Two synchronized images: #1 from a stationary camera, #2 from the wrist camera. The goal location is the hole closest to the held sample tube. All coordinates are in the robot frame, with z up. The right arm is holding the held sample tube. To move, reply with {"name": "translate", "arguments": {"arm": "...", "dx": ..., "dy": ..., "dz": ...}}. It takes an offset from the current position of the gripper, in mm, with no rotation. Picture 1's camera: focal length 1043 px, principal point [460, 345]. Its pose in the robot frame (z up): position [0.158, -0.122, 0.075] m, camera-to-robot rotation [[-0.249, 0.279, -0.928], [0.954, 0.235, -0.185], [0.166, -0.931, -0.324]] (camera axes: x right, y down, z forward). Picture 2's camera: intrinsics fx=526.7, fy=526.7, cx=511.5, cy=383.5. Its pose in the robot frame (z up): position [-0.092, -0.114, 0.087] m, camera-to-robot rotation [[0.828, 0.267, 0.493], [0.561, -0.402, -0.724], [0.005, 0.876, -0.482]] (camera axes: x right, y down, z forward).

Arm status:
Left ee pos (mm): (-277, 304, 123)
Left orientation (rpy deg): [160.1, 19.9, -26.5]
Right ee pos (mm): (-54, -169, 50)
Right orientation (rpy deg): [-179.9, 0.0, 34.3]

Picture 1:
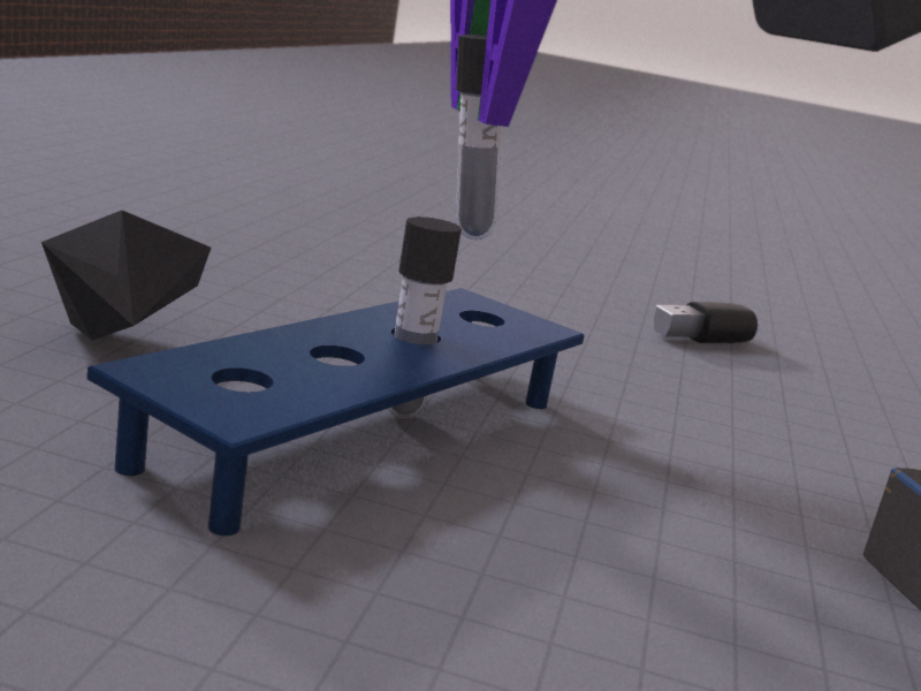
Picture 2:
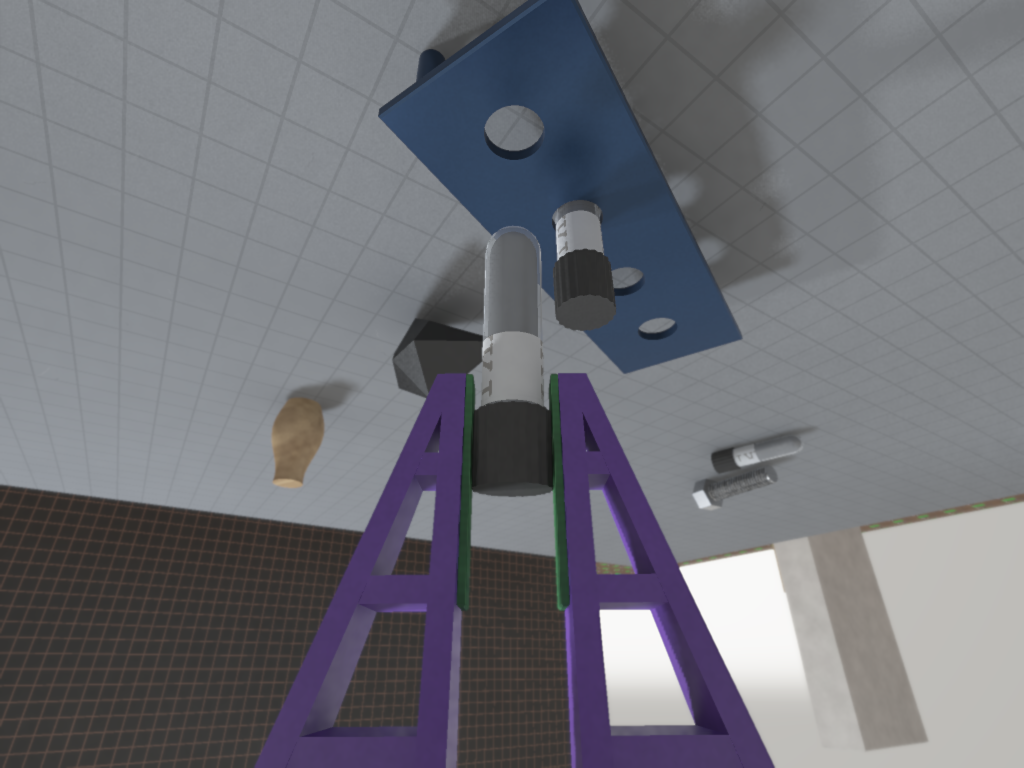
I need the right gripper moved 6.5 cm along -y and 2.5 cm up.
{"name": "translate", "arguments": {"arm": "right", "dx": 0, "dy": -65, "dz": 25}}
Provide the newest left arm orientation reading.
[160.1, 19.9, -26.5]
